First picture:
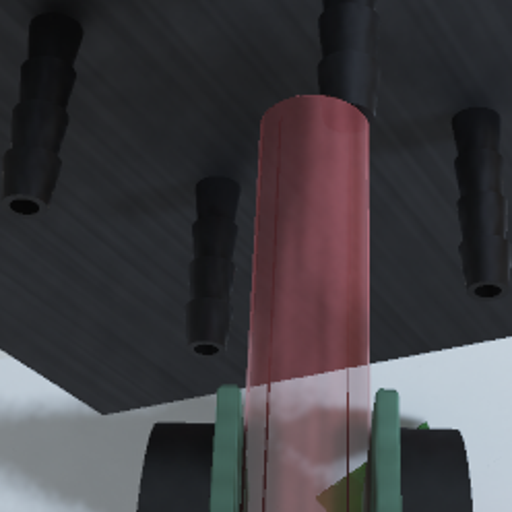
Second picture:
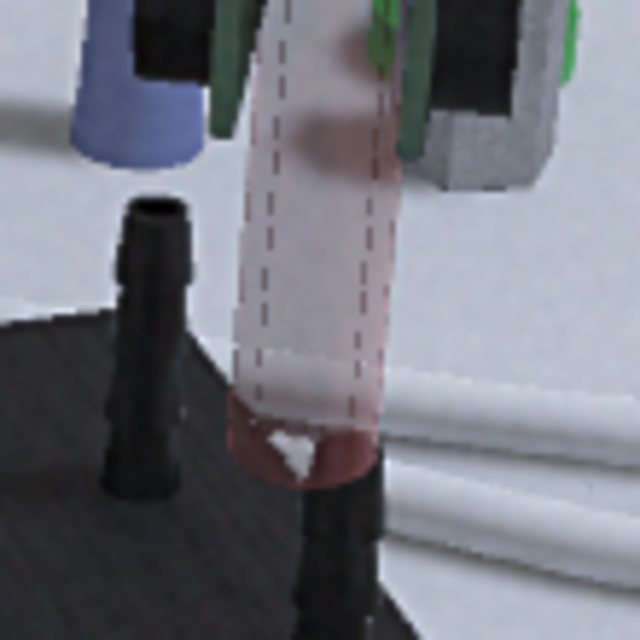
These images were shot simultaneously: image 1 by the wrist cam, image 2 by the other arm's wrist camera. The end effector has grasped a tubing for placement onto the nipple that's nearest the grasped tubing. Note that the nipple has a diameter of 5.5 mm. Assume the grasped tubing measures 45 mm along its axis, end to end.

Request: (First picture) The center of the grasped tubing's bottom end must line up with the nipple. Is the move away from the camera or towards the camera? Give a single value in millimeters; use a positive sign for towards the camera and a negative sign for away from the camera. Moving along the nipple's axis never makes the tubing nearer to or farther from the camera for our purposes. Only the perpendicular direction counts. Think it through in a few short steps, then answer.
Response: The first picture: leading end at [314, 124], nipple at [348, 118]
The second picture: leading end at [301, 453], nipple at [348, 453]
Let g be the gap along the axis, d the offset away from the first picture's camera, and s the offset to the right in the first picture
s ≈ -2.8 mm
In the first picture it looks 0.5 mm out along the axis: 0.81 g + 0.58 d + 0.01 s = 0.5
In the second picture it looks -0.2 mm out along the axis: 0.86 g - 0.5 d - 0.01 s = -0.2
Solving: g = 0.1 mm, d = 0.7 mm
Answer: +0.7
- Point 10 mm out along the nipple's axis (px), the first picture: [348, 221]
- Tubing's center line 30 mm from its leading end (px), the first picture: [306, 474]
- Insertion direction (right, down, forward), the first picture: [0.02, -0.81, 0.59]
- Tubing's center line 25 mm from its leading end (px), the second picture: [331, 82]
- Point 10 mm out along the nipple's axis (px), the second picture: [360, 309]
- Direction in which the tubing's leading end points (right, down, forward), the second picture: [-0.08, 0.89, 0.45]
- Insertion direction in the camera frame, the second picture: [-0.08, 0.89, 0.45]
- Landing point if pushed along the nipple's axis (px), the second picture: [300, 455]
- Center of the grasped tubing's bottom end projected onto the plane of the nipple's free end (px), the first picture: [314, 123]
